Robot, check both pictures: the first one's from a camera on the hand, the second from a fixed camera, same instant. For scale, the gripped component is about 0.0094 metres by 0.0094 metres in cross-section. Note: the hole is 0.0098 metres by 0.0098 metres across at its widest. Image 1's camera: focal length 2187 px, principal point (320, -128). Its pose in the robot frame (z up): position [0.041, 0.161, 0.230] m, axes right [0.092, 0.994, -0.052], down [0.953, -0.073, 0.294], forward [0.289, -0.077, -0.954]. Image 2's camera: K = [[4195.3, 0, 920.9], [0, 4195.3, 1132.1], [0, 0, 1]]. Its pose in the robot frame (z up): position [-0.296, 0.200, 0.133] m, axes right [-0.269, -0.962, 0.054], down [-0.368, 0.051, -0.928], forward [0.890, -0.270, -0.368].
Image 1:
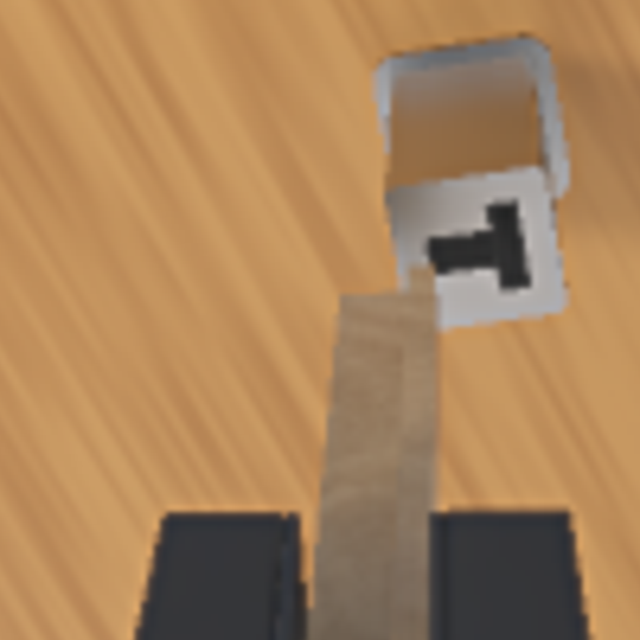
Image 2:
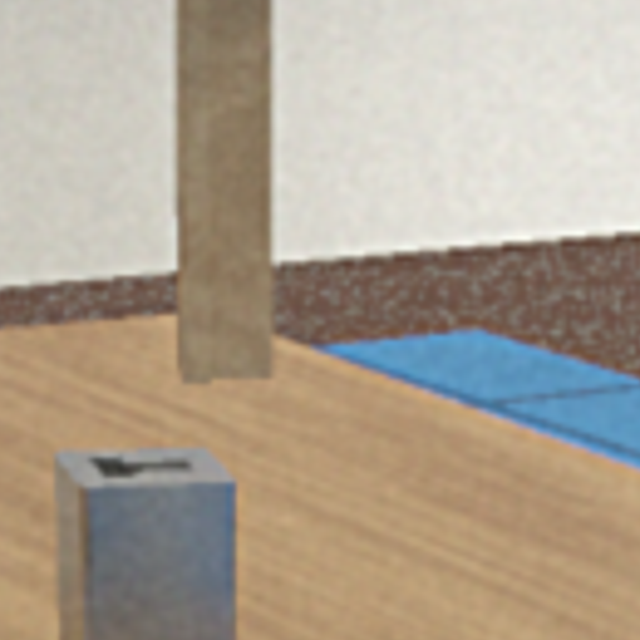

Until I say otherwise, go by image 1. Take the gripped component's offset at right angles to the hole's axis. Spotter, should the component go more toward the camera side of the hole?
Yes

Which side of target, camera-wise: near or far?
Far.

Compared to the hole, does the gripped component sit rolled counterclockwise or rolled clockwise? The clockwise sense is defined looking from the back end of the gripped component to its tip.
Clockwise

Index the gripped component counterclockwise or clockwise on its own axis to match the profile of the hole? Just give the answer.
Counterclockwise
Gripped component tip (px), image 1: (388, 309)
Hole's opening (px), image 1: (476, 250)
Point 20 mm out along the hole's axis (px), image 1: (479, 351)
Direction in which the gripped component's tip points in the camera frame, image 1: [0.06, -0.31, 0.95]
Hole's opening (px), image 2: (144, 466)
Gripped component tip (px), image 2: (225, 375)
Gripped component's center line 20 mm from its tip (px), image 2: (224, 181)
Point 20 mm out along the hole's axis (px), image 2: (141, 274)
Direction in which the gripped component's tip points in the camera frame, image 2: [-0.06, 0.93, 0.36]
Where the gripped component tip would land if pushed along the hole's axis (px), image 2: (226, 463)
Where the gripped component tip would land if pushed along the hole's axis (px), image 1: (390, 264)
